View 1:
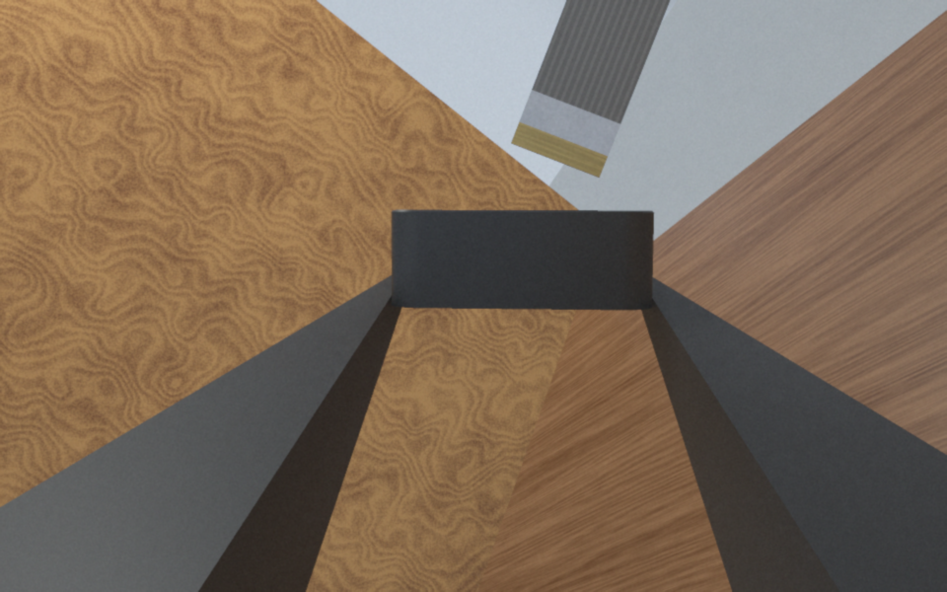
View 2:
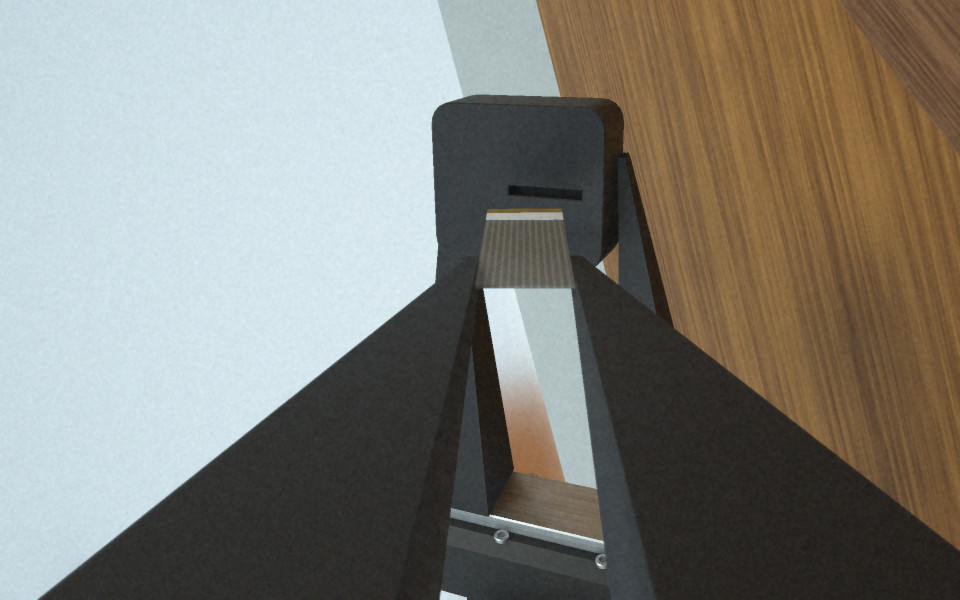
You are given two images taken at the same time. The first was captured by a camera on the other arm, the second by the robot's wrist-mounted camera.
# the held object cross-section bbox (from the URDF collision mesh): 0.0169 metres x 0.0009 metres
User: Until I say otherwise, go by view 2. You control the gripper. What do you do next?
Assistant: Swing the held object's tail end 21.0 degrees left, pivoting on its tip. Shift the held object 2 mm right and 2 mm toward the top of the picture. Then guide it straight in.
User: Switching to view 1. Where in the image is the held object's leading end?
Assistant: [555, 160]
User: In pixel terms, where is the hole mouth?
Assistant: [562, 211]
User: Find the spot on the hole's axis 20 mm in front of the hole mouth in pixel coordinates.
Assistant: [564, 99]
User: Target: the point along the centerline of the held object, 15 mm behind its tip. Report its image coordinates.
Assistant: [586, 80]
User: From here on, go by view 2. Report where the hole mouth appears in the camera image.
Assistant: [544, 193]
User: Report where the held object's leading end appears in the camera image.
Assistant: [524, 210]
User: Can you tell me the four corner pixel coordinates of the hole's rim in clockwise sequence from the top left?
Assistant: [508, 185], [581, 191], [581, 200], [508, 195]
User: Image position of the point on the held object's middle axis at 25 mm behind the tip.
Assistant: [524, 239]
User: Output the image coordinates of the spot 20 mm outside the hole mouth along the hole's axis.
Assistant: [513, 213]
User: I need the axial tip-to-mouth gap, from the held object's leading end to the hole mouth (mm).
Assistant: 9
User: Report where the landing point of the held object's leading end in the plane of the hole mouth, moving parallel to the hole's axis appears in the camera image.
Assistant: [538, 201]
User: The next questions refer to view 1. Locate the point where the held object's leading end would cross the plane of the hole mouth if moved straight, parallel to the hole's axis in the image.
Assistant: [554, 211]
